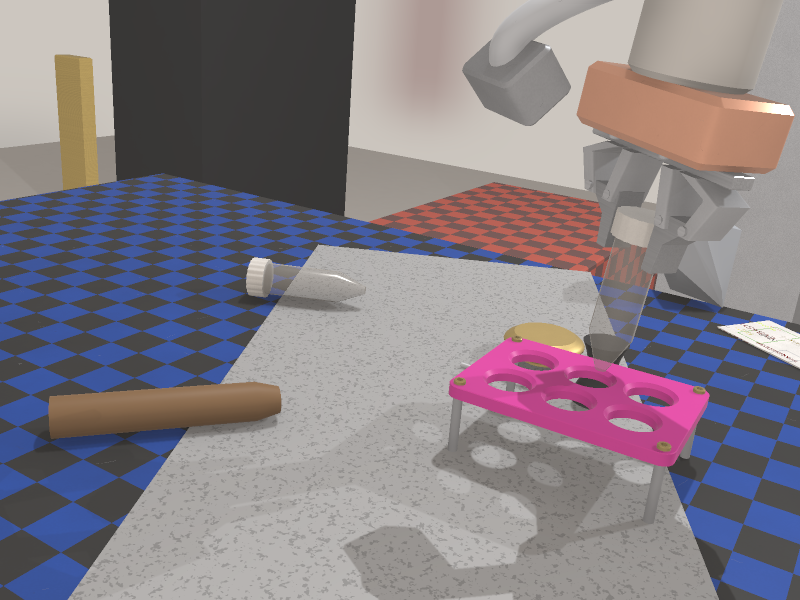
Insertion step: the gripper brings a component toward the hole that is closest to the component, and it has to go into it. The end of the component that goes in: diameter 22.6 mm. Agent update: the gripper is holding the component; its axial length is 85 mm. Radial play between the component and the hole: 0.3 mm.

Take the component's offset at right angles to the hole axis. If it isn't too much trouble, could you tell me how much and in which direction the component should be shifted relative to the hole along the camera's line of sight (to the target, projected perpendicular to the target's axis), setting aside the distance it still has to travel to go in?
6 mm toward the camera
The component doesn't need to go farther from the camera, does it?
No, it doesn't.
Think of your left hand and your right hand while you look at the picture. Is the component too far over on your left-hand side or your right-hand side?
It's too far over on the right-hand side.
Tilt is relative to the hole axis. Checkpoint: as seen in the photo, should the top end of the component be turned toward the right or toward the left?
left
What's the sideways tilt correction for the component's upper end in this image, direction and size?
Left, 6°
